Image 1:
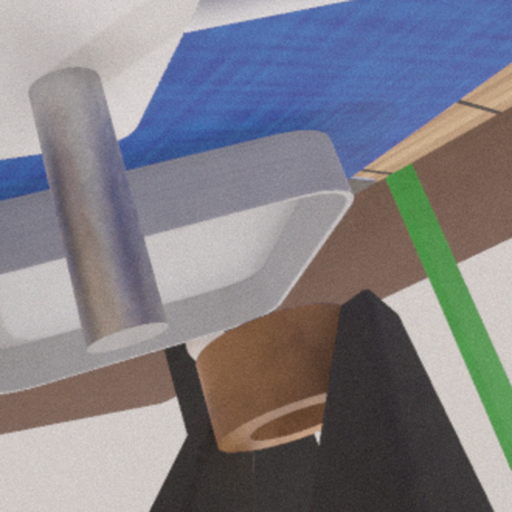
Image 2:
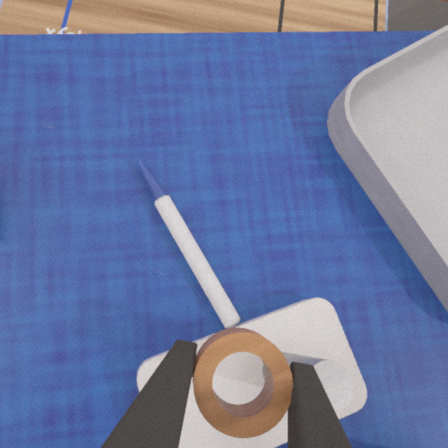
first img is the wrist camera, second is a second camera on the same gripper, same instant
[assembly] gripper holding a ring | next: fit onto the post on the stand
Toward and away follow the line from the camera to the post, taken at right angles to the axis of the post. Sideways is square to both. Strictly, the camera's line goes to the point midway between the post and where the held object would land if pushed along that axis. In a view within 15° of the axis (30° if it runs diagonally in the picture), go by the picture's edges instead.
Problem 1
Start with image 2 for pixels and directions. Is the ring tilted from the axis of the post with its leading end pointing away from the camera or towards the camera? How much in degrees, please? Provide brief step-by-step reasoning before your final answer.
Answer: Leading end at (237, 374)
10 mm back along its center line: (241, 381)
If it were straight, that would be at (244, 377)
The difference has a component of 1.9 px towards the camera
At about 3.4 px/mm, that's 1.9 / 3.4 = 0.6 mm
Its tail end leans asin(0.6 / 10) = 3° that way, so its leading end points away from the camera
=> Away, 3°
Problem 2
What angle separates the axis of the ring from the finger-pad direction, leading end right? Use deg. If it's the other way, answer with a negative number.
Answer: -4
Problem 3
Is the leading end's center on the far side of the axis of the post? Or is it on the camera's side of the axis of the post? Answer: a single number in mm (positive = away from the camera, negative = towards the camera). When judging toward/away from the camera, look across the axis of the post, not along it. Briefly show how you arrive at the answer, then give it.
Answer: Image 2: leading end at (237, 374), post at (330, 386)
Image 1: leading end at (273, 338), post at (127, 338)
Let g be the gap along the axis, d the offset away from image 2's camera, and s the offset downward in image 2
s ≈ 6.2 mm
In image 2 it looks -27.5 mm out along the axis: 0.37 g + 0.93 d - 0.04 s = -27.5
In image 1 it looks 7.3 mm out along the axis: 0.98 g + 0.11 d - 0.16 s = 7.3
Solving: g = 12.3 mm, d = -34.2 mm
=> -34.2
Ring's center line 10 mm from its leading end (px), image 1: (292, 395)
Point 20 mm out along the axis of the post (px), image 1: (153, 441)
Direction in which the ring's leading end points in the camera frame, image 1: [-0.28, -0.77, 0.57]
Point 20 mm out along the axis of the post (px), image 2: (355, 394)
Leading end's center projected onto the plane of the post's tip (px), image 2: (230, 371)
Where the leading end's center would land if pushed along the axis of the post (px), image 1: (251, 270)
